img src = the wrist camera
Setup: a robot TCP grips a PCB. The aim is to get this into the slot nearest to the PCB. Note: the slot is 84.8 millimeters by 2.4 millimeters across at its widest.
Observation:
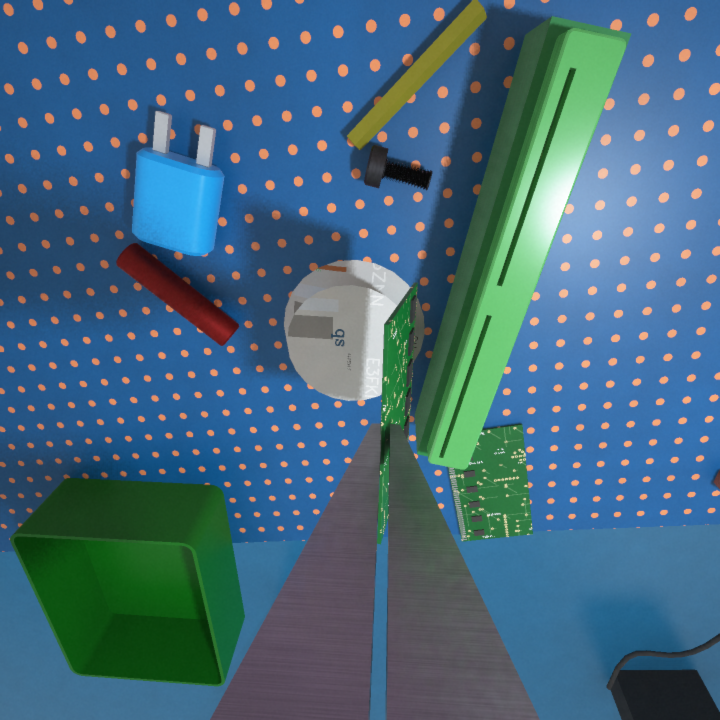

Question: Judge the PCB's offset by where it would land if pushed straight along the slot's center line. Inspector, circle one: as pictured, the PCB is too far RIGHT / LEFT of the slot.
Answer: Left
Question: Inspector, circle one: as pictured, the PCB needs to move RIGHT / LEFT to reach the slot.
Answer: Right
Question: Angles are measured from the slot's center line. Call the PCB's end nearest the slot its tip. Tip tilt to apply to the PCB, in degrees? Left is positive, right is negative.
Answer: +8°
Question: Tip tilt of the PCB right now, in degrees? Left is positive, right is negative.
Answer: -8°
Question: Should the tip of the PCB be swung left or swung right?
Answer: It should be swung left.
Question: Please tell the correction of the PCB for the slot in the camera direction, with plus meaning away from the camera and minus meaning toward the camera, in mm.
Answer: +23 mm
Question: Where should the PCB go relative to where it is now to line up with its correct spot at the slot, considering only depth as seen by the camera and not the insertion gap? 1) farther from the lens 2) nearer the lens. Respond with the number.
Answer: 1
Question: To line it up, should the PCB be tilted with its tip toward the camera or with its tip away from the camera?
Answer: Tilt it 8° with its tip toward the camera.
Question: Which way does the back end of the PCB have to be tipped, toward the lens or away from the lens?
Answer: Away from the lens
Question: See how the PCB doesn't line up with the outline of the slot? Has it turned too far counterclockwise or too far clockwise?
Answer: counterclockwise
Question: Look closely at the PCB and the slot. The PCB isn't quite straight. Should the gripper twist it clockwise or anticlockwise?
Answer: clockwise
